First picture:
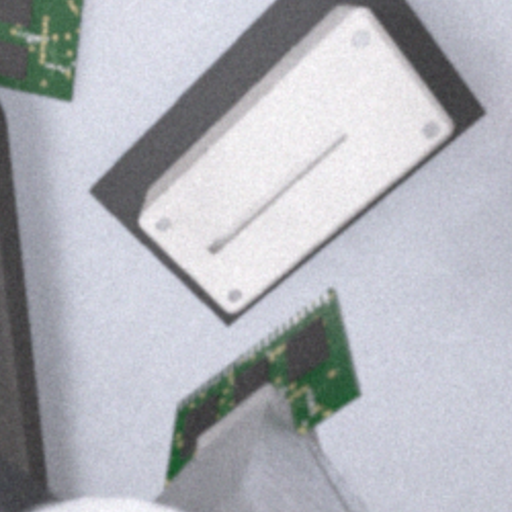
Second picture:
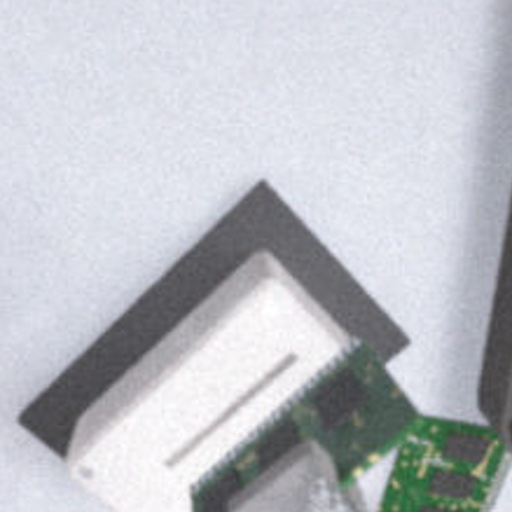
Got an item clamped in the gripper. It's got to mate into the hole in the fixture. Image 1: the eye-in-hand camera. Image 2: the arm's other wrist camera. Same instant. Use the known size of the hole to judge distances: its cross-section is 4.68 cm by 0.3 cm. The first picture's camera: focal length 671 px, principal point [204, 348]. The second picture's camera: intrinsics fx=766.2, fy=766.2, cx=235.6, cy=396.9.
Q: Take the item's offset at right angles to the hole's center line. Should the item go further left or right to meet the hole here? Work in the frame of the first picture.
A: right

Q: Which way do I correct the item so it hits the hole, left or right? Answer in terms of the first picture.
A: right

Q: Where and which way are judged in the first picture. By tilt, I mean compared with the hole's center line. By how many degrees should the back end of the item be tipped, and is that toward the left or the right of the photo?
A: 3°, toward the right.

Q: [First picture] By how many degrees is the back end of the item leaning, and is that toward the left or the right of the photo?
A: 3°, toward the left.

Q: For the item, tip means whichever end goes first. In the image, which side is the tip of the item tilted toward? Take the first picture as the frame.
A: Right

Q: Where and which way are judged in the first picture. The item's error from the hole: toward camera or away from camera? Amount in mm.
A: Away from camera, 20.0 mm.

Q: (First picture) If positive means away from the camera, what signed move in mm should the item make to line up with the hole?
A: -20.0 mm

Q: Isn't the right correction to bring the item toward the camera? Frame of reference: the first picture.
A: Yes
